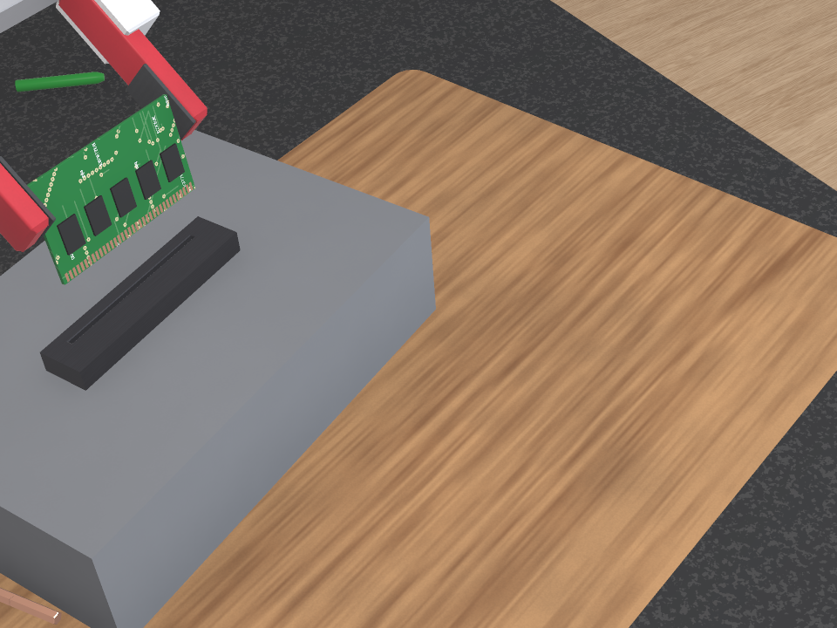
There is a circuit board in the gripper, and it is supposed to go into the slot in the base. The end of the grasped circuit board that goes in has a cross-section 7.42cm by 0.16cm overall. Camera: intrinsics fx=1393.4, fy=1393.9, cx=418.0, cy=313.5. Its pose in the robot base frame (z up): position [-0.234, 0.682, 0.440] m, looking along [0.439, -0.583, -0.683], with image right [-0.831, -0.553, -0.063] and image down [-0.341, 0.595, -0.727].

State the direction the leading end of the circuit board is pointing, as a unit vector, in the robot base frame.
[-0.18, 0.06, -0.98]
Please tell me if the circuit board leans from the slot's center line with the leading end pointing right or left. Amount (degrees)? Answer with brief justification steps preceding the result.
Leading end at [131, 234]
30 mm back along its center line: [108, 167]
If it were straight, that would be at [115, 173]
The difference has a component of 5.1 px left
At about 2.69 px/mm, that's 5.1 / 2.69 = 1.9 mm
Its tail end leans asin(1.9 / 30) = 4° that way, so its leading end points right
=> right, 4°
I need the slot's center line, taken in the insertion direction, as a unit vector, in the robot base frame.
[0.00, 0.00, -1.00]
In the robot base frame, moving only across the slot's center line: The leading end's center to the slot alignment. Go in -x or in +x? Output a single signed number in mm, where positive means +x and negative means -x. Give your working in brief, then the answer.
Move right ≈ -4.7 mm, along [-0.62, -0.78, 0.00]
Move away from the camera ≈ 6.4 mm, along [0.78, -0.62, 0.00]
x: -4.7 × -0.62 + 6.4 × 0.78 = 7.9 mm
=> 7.9
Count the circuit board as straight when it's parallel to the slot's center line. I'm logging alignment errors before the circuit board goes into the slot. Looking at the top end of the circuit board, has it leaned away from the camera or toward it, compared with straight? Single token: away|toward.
away
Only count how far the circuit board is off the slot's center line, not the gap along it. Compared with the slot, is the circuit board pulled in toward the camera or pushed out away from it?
Pulled in
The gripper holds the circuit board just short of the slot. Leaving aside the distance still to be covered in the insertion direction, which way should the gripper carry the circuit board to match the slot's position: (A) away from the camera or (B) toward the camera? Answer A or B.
A
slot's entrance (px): [133, 287]
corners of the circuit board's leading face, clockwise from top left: [65, 282], [190, 189], [193, 190], [67, 283]
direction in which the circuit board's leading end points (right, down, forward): [0.18, 0.81, 0.55]
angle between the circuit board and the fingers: 39°
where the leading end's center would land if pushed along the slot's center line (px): [147, 293]
